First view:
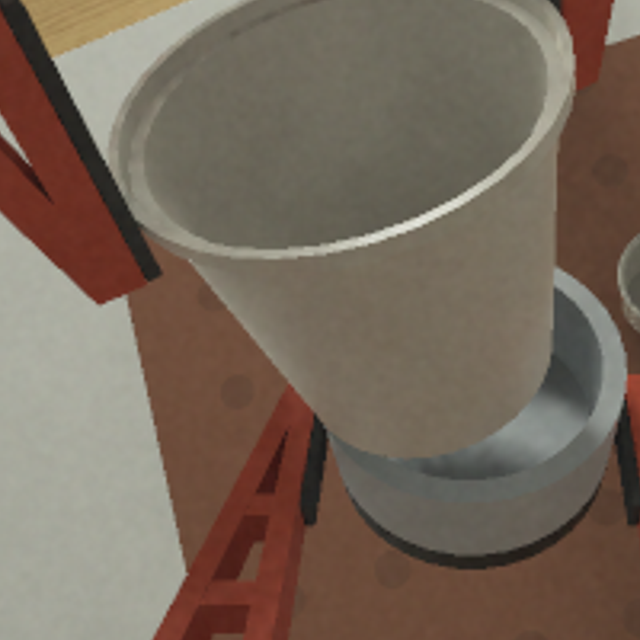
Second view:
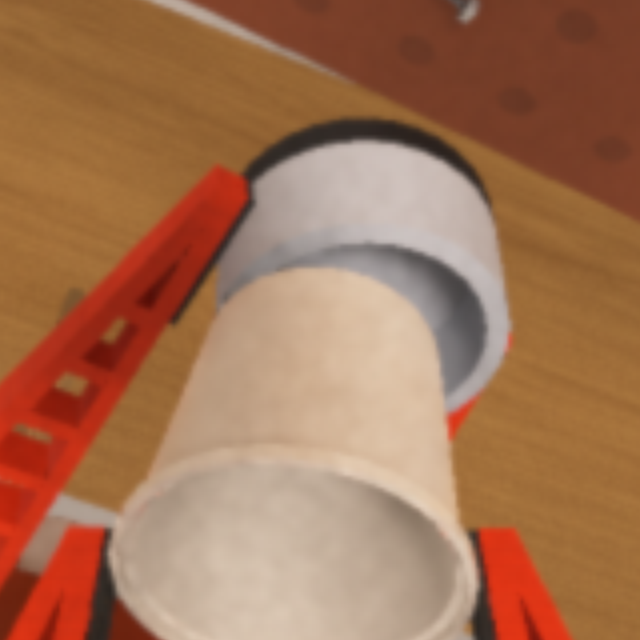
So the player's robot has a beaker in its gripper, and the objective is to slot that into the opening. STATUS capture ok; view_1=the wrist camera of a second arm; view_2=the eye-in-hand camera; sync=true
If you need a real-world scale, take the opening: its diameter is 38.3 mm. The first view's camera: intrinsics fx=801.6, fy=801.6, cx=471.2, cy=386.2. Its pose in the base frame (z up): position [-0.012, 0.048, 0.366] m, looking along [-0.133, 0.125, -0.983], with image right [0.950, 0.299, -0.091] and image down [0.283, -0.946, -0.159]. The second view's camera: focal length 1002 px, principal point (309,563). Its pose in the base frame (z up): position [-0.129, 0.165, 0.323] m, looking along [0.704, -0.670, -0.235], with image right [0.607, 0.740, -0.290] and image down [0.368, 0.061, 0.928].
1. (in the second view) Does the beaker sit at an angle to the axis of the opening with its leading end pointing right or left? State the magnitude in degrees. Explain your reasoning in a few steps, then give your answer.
Leading end at (321,366)
30 mm back along its center line: (300,518)
If it were straight, that would be at (324,534)
The difference has a component of 22.6 px left
At about 7.65 px/mm, that's 22.6 / 7.65 = 3.0 mm
Its back end leans asin(3.0 / 30) = 6° that way, so its leading end points right
Answer: Right, 6°
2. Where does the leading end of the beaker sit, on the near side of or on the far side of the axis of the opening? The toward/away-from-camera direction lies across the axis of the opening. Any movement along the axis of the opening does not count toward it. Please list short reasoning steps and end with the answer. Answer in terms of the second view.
The second view: leading end at (321,366), opening at (360,343)
The first view: leading end at (426,348), opening at (469,361)
Let g be the gap along the axis, d the offset away from the second view's camera, and s the offset to the right in the second view
s ≈ -6.0 mm
In the second view it looks 2.9 mm out along the axis: 0.71 g + 0.7 d + 0.02 s = 2.9
In the first view it looks 1.9 mm out along the axis: 0.58 g - 0.66 d + 0.47 s = 1.9
Solving: g = 6.1 mm, d = -1.8 mm
Answer: Near side
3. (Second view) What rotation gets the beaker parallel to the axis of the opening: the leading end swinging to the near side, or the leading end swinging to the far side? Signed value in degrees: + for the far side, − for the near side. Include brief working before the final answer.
Leading end at (321,366)
30 mm back along its center line: (300,518)
If it were straight, that would be at (324,534)
The difference has a component of 14.1 px to the near side
At about 4.35 px/mm, that's 14.1 / 4.35 = 3.2 mm
Its back end leans asin(3.2 / 30) = 6° that way, so its leading end points to the far side
Answer: -6
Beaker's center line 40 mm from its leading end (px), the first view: (339,95)
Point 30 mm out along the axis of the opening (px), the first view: (464,206)
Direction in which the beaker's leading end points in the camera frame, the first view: [0.16, 0.57, 0.81]
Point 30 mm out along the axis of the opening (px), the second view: (368,503)
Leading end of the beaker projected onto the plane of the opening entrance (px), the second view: (321,336)
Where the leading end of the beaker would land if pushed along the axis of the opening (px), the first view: (428,374)
